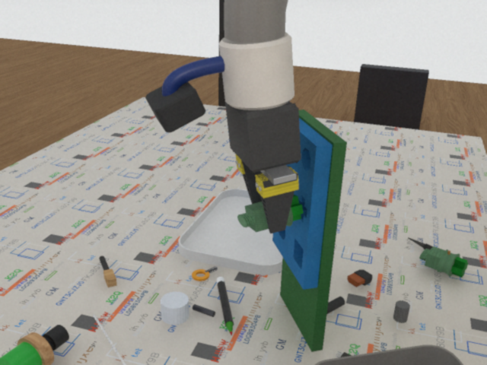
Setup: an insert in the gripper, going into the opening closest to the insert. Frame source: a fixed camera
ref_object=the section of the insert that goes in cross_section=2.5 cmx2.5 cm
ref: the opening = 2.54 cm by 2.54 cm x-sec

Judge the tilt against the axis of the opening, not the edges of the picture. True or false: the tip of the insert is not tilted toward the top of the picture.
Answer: False

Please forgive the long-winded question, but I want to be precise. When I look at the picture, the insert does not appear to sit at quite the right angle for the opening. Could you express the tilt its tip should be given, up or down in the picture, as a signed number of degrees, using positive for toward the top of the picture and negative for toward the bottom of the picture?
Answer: -8°

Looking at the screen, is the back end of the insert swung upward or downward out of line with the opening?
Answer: downward

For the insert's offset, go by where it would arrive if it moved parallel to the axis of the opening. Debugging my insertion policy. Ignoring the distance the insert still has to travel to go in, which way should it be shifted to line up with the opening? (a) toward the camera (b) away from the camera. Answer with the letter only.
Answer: b

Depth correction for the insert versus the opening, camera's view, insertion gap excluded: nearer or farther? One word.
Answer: farther

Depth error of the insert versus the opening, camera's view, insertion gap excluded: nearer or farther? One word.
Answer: nearer

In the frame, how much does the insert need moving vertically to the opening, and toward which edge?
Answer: 2.7 mm, toward the bottom edge

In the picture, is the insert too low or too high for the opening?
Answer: It's too high in the picture.

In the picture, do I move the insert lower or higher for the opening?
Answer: Move it lower in the picture.

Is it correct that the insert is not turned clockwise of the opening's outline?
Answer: Yes

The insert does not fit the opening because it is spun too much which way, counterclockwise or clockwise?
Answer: counterclockwise

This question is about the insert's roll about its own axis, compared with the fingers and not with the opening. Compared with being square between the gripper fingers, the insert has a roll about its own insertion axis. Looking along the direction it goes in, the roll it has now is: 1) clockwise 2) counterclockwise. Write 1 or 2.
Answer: 2

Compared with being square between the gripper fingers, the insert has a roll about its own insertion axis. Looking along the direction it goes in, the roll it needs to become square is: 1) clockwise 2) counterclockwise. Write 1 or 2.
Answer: 1

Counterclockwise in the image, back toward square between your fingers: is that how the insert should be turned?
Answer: No
